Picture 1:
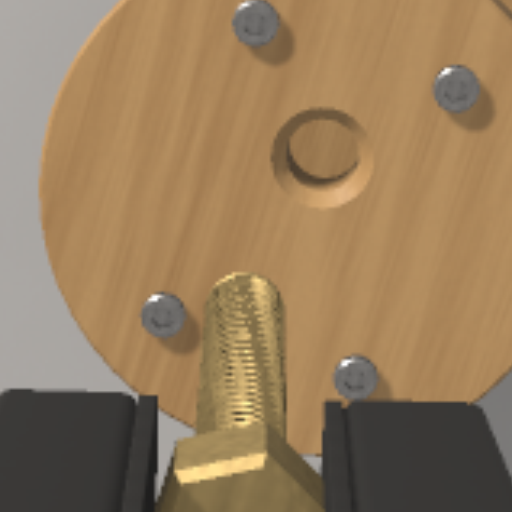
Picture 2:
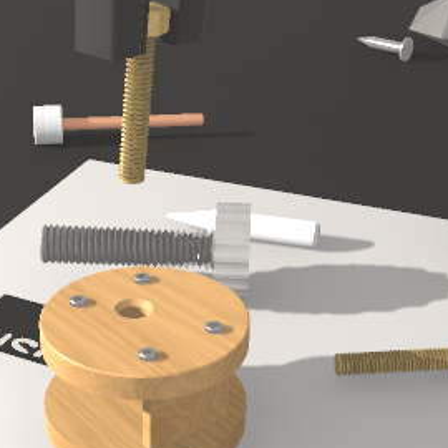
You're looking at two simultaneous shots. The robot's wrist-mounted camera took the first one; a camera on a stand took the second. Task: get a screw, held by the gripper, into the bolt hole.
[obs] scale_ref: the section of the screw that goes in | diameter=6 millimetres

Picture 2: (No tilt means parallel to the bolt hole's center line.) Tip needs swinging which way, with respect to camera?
Away from the camera.

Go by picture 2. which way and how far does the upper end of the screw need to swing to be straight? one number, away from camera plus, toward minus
-2°

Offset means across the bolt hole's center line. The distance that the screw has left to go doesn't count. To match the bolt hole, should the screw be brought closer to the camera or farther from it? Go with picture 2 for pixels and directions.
Farther

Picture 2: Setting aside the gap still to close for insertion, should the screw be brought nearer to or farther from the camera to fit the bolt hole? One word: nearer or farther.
farther

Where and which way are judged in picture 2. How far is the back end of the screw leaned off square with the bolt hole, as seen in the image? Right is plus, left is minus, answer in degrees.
5°
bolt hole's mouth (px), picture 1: (322, 158)
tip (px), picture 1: (244, 307)
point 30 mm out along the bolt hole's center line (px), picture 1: (304, 249)
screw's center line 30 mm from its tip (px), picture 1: (239, 479)
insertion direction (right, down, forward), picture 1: [0.06, -0.28, 0.96]
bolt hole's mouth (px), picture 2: (134, 308)
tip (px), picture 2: (131, 179)
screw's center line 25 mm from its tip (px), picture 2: (139, 68)
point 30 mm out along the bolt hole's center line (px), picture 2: (132, 194)
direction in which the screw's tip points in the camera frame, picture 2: [-0.08, 0.90, 0.43]
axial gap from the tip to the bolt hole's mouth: 36 mm
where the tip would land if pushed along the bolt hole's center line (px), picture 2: (133, 319)
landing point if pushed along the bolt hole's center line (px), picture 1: (276, 188)
